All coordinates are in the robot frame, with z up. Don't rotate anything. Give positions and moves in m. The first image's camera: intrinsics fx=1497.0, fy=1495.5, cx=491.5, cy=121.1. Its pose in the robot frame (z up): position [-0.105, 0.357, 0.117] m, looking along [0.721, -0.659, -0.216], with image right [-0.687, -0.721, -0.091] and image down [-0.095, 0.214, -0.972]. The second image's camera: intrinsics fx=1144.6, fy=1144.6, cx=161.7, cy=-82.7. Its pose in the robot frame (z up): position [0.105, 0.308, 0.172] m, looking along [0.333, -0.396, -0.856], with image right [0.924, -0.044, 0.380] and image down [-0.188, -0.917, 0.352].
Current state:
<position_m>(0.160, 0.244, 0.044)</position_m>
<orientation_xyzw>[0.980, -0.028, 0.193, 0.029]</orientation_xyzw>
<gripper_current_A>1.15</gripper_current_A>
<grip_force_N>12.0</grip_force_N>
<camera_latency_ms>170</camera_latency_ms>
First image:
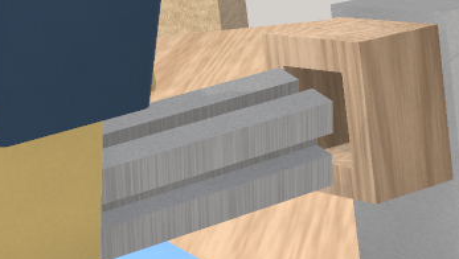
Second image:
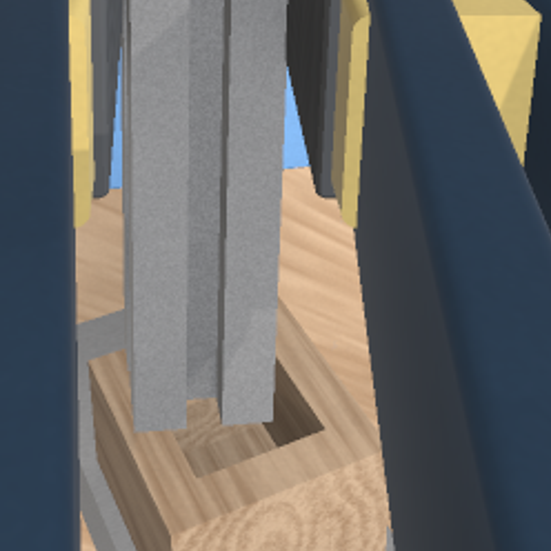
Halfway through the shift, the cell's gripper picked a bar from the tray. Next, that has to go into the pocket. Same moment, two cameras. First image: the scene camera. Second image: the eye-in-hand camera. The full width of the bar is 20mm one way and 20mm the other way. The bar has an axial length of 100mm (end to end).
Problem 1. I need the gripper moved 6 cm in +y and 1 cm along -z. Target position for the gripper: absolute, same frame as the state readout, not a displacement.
(0.160, 0.304, 0.034)
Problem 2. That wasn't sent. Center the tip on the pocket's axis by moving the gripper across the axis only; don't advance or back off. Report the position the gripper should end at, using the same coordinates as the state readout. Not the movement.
(0.166, 0.244, 0.044)
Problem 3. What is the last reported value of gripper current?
1.15 A
